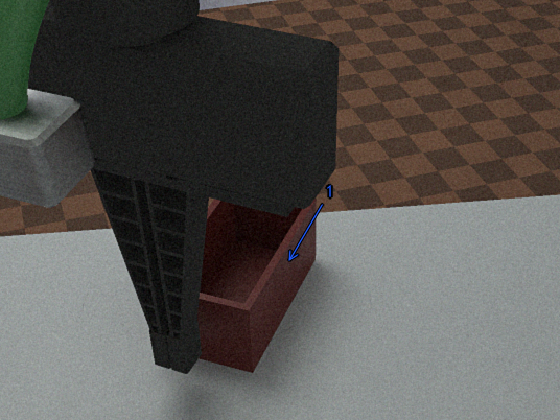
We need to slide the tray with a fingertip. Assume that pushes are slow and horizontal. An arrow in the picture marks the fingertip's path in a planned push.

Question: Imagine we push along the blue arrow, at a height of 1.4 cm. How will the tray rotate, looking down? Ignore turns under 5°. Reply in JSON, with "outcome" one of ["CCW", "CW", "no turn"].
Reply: {"outcome": "CW"}
